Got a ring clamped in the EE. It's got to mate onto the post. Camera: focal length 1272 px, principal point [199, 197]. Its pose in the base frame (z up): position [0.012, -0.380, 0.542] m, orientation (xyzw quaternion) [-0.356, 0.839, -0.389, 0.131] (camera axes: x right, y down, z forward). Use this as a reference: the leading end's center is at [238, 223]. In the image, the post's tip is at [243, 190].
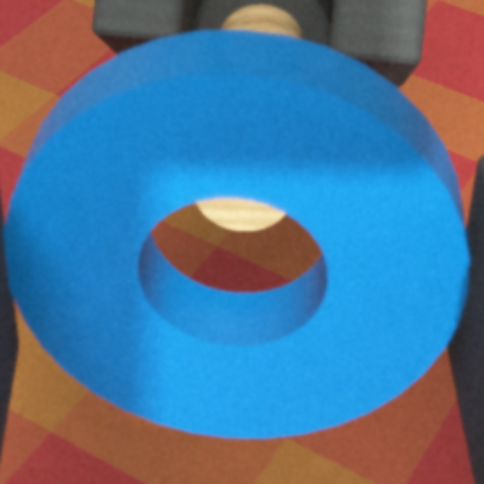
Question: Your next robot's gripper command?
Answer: It's lined up and straight, so guide it straight on.
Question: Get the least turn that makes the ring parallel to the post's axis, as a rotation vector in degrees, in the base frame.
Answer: [0, 0, 0]
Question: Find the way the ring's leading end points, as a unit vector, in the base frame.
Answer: [0.62, -0.78, -0.09]
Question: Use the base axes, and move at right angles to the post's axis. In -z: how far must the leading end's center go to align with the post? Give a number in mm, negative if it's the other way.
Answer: -2.1
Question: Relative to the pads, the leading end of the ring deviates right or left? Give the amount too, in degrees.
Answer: Right, 5 deg
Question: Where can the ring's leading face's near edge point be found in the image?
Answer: [262, 30]
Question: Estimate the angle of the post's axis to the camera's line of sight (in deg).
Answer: 35 deg
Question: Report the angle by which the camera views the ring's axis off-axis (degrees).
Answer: 37 deg
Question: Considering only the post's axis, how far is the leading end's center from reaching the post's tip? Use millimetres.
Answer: 2.6 mm
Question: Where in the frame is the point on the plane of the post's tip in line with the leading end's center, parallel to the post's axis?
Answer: [240, 208]
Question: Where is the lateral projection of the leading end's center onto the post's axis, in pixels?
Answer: [241, 205]
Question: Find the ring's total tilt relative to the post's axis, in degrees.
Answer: 0 deg
